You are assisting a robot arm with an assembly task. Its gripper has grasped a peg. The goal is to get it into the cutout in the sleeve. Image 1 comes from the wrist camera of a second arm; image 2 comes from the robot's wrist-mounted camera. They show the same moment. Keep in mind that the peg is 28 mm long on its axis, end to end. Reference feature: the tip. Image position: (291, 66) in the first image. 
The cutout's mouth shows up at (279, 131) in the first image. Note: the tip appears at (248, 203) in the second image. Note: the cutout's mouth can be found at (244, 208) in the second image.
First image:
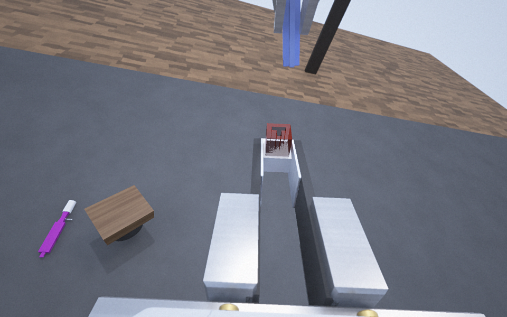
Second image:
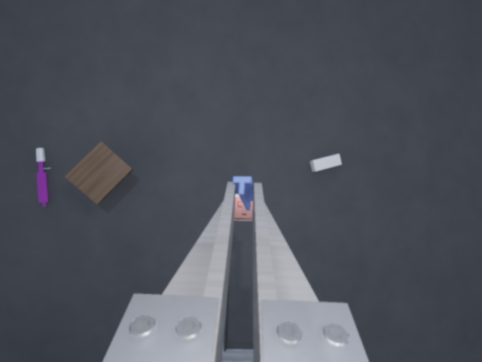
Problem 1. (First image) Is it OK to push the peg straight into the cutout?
No. Tilt the peg's rear end 8.6 deg to the right and 15.3 deg toward the viewer, pivoting on its tip. Move the peg 0.002 m to the left and 0.004 m toward the viewer. Then slide it straight in.
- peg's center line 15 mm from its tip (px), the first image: (291, 27)
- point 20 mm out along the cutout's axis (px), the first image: (283, 97)
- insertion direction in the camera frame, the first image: [-0.03, 0.70, 0.71]
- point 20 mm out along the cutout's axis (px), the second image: (244, 210)
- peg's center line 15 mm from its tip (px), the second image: (245, 194)
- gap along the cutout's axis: 0.033 m
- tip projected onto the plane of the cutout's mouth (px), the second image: (247, 201)
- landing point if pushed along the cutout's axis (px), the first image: (282, 126)
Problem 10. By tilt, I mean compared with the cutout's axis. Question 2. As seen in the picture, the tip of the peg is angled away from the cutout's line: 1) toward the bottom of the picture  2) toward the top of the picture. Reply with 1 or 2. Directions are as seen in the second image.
1
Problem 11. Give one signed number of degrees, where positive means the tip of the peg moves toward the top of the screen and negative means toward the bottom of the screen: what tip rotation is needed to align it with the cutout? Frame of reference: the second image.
16.3
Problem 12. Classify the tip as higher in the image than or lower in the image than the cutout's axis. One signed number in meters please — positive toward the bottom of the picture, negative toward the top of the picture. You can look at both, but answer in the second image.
-0.004
